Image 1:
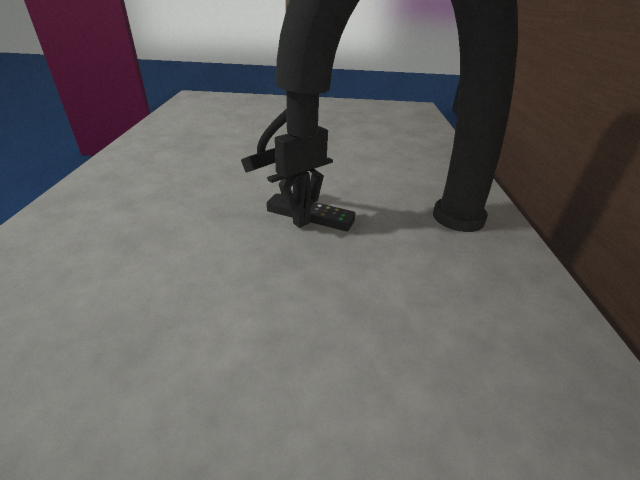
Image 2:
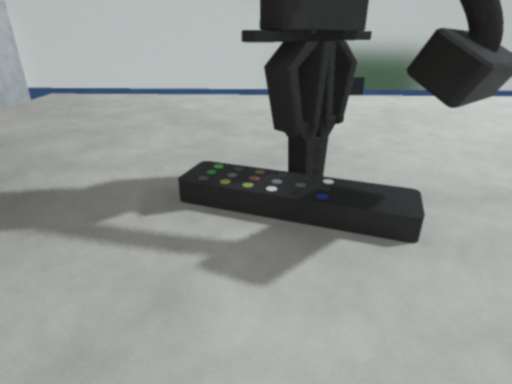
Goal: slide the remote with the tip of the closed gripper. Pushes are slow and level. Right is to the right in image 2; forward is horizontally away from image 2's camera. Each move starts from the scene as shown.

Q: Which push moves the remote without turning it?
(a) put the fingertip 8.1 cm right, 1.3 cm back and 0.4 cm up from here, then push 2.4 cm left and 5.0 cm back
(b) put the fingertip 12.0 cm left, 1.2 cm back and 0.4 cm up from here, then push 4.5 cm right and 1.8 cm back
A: (b)

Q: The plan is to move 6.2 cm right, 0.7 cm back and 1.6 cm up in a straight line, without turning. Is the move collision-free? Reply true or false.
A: true

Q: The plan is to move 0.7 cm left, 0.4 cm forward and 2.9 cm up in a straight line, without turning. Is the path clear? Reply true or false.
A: true

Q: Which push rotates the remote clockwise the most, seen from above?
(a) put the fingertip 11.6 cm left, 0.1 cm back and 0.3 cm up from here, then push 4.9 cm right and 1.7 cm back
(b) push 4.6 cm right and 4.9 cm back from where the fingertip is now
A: (b)

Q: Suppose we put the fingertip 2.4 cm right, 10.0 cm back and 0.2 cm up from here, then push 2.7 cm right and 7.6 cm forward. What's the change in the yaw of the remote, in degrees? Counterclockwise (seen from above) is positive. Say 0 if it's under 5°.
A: 38

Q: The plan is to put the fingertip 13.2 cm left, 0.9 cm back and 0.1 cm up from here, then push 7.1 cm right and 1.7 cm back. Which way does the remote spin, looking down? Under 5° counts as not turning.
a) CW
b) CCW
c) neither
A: c

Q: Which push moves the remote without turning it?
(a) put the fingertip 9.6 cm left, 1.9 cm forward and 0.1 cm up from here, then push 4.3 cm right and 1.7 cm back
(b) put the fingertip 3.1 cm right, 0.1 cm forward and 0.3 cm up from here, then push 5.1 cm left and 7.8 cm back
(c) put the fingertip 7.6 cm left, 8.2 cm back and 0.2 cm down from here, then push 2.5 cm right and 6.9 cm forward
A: (a)

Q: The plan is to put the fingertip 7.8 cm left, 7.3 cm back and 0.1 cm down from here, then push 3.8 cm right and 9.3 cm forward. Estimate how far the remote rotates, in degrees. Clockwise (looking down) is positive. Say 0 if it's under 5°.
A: 47

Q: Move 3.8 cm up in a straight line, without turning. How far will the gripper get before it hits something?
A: All the way

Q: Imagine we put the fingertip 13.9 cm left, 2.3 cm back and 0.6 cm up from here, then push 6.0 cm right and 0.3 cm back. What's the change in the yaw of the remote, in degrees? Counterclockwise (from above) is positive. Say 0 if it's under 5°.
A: 0
